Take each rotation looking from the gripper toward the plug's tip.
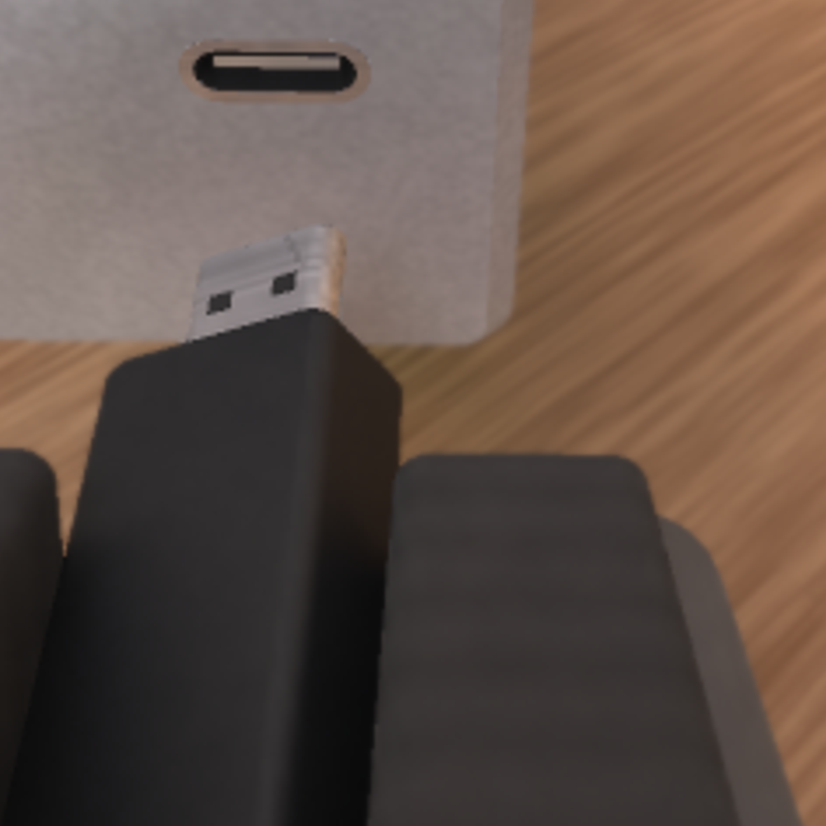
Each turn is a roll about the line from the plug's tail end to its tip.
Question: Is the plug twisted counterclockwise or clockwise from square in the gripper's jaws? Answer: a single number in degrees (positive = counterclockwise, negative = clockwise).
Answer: 26.5
